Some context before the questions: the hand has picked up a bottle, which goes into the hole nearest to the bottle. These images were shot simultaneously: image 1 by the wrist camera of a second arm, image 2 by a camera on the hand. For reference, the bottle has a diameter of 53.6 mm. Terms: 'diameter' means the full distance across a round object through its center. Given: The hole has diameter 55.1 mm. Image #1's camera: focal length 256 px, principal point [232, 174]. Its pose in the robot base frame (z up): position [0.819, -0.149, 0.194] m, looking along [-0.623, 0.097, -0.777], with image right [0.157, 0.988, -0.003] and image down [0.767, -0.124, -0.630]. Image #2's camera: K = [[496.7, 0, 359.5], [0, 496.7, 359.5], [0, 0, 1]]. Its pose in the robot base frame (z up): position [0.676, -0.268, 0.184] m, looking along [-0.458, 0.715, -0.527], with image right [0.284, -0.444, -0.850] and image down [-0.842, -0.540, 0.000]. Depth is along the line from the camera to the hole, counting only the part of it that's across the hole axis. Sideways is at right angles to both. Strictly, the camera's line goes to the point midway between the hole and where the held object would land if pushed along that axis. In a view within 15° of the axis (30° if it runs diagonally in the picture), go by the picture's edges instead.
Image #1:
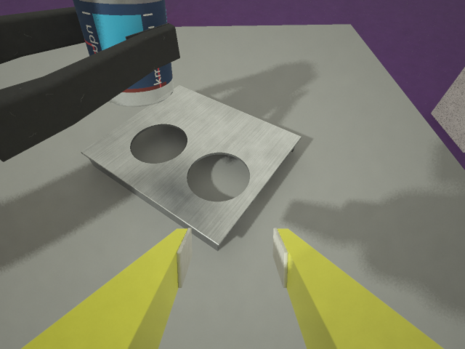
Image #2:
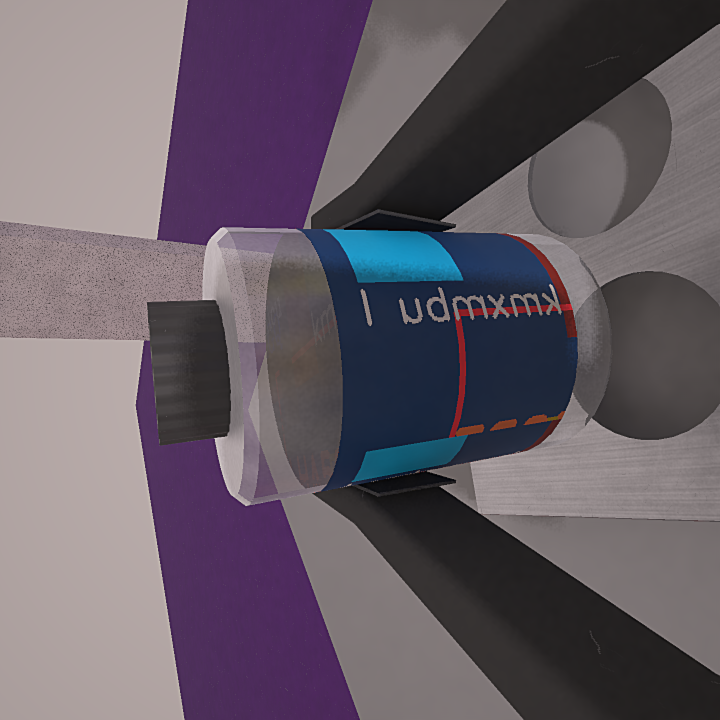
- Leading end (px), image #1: [139, 92]
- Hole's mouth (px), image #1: [159, 142]
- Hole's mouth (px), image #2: [637, 355]
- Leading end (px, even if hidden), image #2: [528, 341]
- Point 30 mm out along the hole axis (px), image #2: [581, 355]
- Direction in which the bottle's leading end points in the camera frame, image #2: [0.92, -0.08, 0.39]
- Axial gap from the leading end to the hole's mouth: 59.3 mm
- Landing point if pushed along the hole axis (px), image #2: [652, 345]
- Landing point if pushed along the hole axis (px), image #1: [156, 146]
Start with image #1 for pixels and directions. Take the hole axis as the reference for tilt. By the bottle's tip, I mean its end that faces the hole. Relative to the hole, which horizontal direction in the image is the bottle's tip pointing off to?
Left
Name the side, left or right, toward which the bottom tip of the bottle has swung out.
left
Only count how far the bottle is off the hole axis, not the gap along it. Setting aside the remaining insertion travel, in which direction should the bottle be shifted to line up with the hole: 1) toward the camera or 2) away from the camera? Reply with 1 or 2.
2
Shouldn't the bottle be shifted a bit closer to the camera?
No
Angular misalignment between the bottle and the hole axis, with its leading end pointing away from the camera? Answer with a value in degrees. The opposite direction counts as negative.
-7
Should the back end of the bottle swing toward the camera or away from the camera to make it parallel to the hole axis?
Toward
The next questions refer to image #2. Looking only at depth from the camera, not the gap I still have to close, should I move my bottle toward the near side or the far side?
Toward the far side.
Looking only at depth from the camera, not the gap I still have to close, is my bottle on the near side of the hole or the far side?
It's on the near side.
